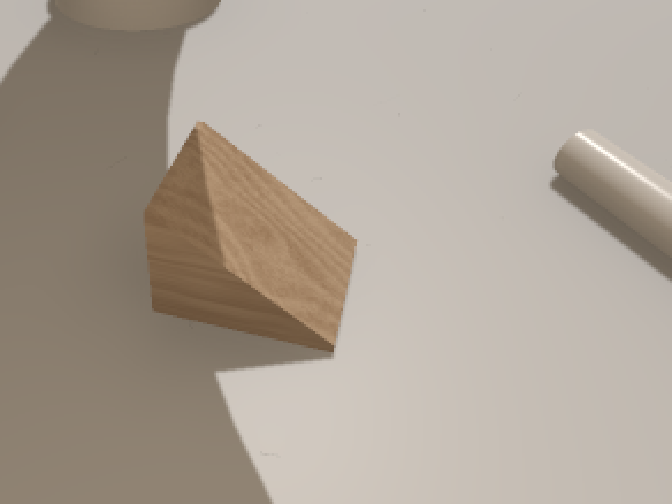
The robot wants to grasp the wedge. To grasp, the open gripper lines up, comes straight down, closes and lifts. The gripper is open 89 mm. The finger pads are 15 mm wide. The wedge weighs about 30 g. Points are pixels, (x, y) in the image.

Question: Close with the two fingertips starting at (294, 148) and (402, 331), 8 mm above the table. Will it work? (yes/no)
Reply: no
